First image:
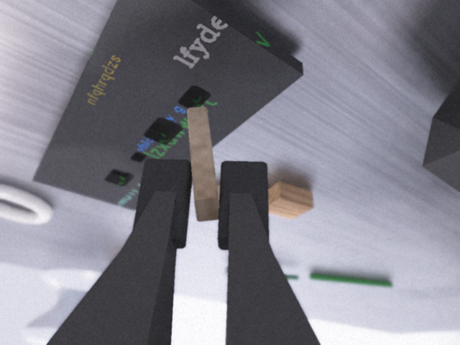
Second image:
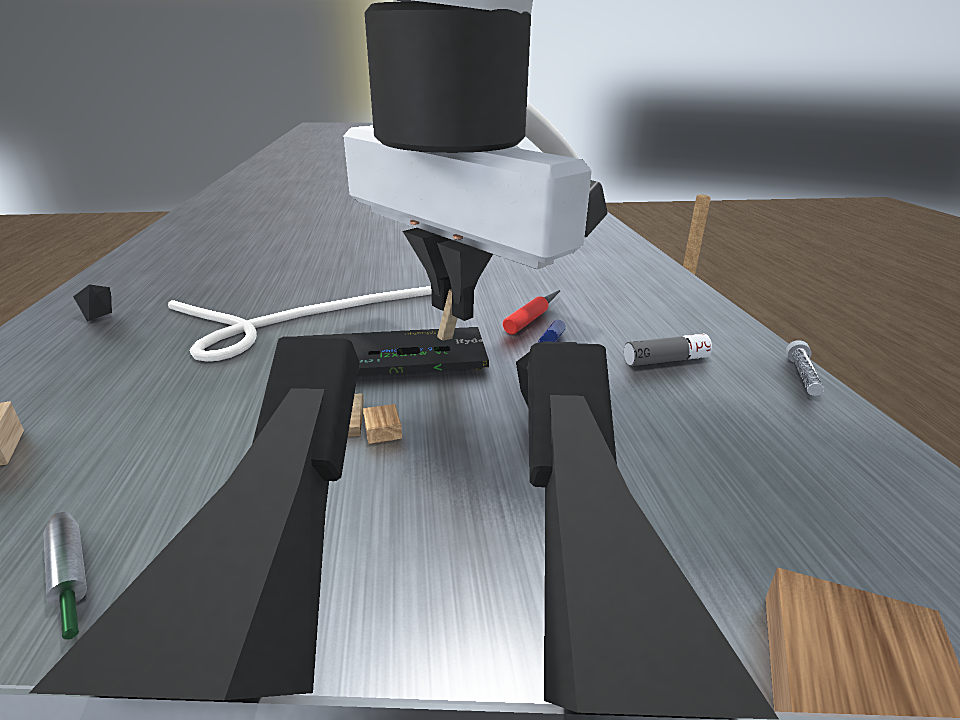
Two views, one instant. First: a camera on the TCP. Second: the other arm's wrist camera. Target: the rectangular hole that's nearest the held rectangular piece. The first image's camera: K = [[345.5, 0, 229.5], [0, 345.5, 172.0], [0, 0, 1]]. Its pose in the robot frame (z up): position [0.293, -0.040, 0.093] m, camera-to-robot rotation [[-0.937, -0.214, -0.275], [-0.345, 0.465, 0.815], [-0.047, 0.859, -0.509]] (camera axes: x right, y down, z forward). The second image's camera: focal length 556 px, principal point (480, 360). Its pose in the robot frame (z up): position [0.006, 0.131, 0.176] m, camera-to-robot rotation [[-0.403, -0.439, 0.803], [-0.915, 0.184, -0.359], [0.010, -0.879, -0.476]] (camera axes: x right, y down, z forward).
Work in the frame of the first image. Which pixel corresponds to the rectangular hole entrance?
(194, 98)
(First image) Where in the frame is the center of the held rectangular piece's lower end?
(198, 119)
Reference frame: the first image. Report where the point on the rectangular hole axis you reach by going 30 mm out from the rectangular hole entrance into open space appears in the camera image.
(181, 192)
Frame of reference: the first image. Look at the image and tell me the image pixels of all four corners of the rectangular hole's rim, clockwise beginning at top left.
(193, 83), (212, 94), (195, 111), (176, 102)
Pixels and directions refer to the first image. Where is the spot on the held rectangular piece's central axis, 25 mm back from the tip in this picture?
(205, 192)
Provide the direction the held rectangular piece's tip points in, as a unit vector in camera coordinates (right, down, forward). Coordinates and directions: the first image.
[-0.13, -0.75, 0.65]
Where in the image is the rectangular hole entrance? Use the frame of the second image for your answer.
(442, 348)
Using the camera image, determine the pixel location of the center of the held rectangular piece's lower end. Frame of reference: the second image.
(444, 337)
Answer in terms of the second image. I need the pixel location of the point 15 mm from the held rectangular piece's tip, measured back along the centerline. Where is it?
(450, 314)
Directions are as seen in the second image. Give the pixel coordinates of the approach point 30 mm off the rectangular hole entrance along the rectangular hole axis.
(441, 301)
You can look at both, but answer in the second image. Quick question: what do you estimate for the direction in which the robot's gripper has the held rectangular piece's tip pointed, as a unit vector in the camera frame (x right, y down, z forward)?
[-0.25, 0.85, 0.46]
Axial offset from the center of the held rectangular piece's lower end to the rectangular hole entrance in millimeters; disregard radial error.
8.0 mm
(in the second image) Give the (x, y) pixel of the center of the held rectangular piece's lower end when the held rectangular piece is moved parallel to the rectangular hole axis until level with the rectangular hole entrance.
(445, 349)
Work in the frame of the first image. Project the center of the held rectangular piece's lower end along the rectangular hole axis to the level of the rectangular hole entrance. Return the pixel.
(200, 97)
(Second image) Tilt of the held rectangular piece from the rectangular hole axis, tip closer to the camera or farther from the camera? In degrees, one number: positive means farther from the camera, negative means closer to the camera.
1.2
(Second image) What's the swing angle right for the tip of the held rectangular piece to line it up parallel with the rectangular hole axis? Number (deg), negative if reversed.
14.1
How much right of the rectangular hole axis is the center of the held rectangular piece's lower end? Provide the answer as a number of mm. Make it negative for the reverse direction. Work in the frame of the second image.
1.6
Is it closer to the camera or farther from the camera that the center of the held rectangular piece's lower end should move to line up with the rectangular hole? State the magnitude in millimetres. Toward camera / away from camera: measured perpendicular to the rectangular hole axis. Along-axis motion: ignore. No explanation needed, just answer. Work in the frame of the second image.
farther, 1.1 mm
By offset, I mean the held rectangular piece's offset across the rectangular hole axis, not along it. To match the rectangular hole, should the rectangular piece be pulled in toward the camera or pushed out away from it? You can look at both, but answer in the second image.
Pushed out
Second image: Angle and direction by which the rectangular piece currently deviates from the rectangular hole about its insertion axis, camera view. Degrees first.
35.9° counterclockwise
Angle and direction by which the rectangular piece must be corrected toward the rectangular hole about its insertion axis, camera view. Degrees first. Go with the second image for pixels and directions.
35.9° clockwise
